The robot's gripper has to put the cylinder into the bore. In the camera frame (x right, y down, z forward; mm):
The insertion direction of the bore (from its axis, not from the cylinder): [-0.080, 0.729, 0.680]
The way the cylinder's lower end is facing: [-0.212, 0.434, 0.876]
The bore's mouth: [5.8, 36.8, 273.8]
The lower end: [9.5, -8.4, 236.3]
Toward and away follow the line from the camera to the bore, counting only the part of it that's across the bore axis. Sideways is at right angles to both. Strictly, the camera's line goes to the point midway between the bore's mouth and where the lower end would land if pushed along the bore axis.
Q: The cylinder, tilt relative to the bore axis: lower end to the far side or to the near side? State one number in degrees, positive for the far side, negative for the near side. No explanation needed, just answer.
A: 19

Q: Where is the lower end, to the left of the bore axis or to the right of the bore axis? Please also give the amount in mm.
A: 1.4 mm left

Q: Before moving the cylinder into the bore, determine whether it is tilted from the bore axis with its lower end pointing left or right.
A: left

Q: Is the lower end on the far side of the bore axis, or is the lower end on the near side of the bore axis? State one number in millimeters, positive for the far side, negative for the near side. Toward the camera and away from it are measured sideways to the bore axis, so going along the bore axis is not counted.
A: 3.3
